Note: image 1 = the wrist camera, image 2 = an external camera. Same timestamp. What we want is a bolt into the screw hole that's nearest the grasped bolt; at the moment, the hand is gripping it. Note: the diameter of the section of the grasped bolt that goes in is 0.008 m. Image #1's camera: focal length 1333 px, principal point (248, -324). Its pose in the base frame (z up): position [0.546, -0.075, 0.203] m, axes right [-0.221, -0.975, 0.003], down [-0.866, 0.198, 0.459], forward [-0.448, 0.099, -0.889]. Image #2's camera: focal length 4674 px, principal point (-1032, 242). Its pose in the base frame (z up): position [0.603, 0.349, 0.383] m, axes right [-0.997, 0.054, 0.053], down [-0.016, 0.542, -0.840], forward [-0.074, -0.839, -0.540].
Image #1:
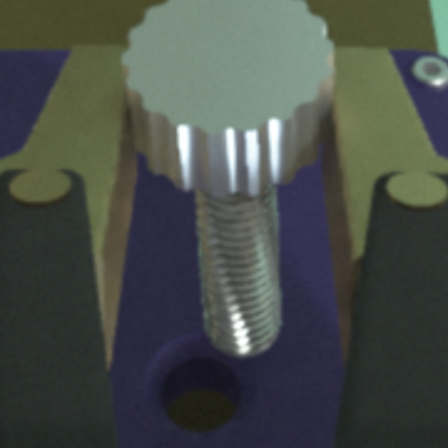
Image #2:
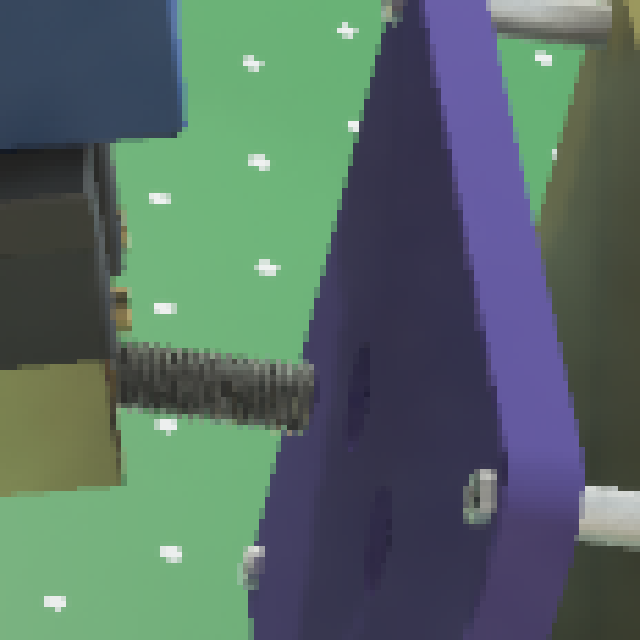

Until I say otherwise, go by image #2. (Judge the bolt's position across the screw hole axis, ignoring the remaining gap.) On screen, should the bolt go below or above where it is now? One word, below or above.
above
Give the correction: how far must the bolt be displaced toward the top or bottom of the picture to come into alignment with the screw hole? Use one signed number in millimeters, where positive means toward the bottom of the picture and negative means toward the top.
-1 mm
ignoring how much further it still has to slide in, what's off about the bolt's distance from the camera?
it's too far
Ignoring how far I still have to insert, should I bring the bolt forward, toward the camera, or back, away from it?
I should bring it forward.
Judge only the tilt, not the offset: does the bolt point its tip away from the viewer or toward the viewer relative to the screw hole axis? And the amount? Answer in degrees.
2° away
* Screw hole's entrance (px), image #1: (200, 383)
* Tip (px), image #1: (242, 324)
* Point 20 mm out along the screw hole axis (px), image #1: (197, 249)
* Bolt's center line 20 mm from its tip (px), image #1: (235, 190)
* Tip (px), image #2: (308, 400)
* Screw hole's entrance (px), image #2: (357, 397)
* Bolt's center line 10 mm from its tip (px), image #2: (213, 387)
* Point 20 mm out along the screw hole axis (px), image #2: (163, 370)
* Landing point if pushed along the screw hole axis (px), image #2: (346, 405)
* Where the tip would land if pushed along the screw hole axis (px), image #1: (242, 348)
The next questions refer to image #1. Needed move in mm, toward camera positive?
4 mm
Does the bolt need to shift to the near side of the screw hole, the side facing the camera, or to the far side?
near
